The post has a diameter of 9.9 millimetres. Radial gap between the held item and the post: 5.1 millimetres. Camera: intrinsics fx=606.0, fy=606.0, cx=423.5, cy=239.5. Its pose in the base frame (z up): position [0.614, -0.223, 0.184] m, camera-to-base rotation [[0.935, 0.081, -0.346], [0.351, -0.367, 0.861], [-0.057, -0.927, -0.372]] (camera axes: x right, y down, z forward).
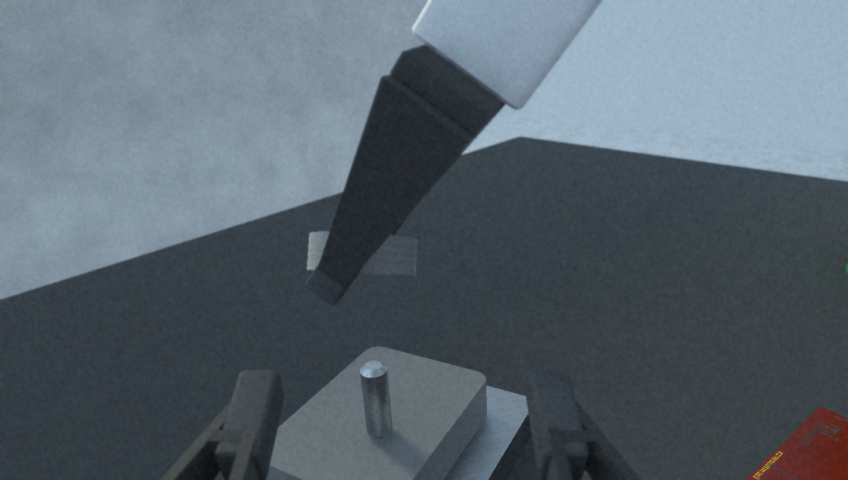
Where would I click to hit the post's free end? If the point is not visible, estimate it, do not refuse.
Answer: (373, 365)
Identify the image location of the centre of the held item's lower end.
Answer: (361, 273)
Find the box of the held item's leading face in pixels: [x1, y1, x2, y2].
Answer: [307, 270, 414, 276]
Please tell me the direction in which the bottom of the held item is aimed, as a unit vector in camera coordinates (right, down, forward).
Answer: [-0.05, 1.00, -0.07]
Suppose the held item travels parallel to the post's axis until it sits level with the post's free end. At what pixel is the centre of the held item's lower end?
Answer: (371, 365)
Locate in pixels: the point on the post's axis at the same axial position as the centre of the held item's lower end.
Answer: (363, 273)
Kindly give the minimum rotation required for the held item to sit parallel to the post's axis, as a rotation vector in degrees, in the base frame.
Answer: [26, 3, 0]
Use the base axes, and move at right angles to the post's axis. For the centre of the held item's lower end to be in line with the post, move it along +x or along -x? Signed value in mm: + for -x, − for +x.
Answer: 0
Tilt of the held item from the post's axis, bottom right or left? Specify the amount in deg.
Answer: 9.5° left
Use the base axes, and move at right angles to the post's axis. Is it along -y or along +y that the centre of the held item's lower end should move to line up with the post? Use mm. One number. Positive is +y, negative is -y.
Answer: 0
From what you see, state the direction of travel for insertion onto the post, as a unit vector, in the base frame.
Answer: [0.00, 0.00, -1.00]
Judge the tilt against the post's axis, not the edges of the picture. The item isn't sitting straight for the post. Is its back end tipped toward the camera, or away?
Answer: Away
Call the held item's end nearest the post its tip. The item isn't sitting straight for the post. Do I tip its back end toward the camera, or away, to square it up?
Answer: Toward
